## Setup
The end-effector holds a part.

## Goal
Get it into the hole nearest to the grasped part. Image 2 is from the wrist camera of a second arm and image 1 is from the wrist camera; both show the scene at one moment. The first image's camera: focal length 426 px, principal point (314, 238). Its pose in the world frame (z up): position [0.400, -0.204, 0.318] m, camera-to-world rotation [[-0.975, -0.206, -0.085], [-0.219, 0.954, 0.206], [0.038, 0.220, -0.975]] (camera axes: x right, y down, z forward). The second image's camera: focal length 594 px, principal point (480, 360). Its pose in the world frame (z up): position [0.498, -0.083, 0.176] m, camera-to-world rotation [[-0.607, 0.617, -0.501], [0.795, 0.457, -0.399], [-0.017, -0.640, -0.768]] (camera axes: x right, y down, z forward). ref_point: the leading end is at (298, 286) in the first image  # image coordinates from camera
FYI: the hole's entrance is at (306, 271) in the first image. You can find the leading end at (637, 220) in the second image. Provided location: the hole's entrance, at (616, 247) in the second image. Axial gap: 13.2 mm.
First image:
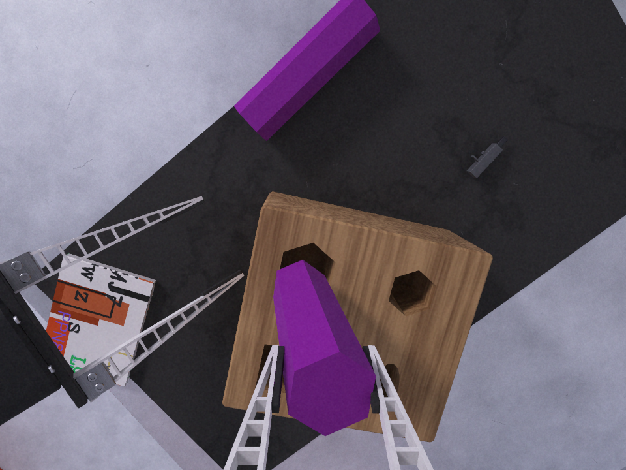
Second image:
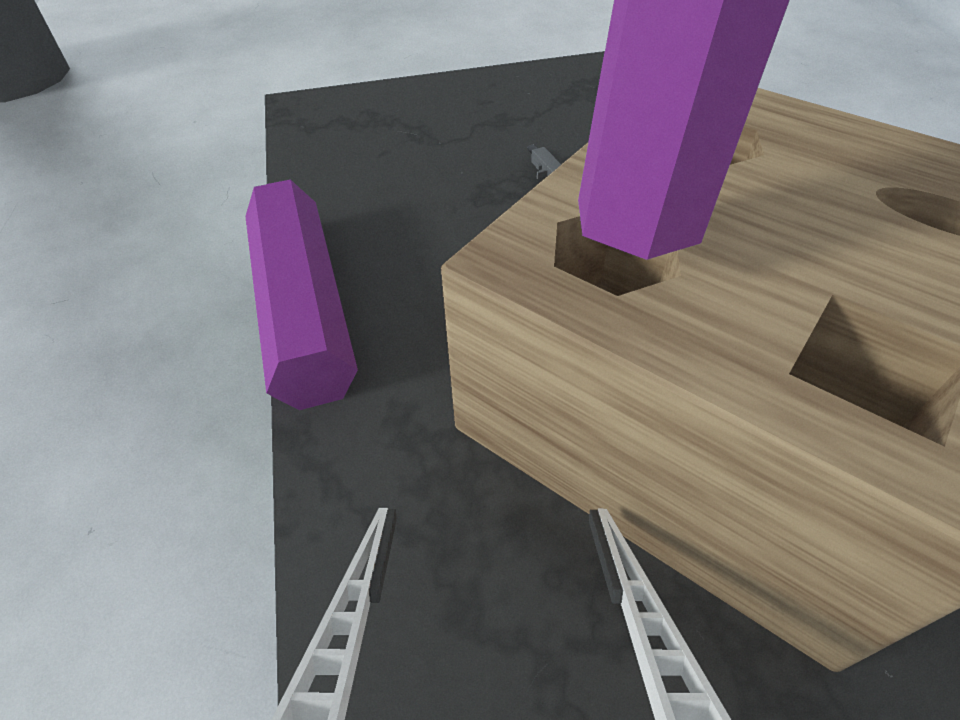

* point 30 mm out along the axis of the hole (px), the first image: (307, 288)
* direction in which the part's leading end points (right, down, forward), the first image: [-0.14, -0.24, 0.96]
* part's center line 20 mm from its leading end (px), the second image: (658, 141)
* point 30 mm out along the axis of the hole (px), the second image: (637, 143)
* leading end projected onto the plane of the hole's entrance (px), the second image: (627, 262)
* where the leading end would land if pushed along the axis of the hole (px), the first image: (298, 279)
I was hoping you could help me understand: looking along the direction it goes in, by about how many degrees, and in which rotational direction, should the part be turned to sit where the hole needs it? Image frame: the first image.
4.5° clockwise
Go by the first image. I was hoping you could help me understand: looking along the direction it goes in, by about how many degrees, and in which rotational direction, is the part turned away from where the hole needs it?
4.5° counterclockwise
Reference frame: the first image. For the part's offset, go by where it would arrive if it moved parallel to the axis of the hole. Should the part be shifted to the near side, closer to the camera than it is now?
Yes
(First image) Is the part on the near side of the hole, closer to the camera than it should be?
No
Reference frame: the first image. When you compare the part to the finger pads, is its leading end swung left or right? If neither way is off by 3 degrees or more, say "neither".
left
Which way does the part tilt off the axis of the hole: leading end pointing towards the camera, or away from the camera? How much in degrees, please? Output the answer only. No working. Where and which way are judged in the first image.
1.3 degrees towards
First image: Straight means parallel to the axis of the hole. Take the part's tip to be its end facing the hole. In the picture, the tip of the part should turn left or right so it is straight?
right
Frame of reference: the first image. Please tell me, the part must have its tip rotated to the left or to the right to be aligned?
To the right.
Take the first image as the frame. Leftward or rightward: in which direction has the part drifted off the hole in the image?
Leftward
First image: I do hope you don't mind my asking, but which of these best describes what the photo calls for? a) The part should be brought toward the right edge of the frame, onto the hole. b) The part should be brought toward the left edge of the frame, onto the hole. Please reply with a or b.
a
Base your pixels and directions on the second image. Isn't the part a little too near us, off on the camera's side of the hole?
Yes
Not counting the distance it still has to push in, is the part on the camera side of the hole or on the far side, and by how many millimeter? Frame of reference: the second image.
On the camera side, 5.2 mm.
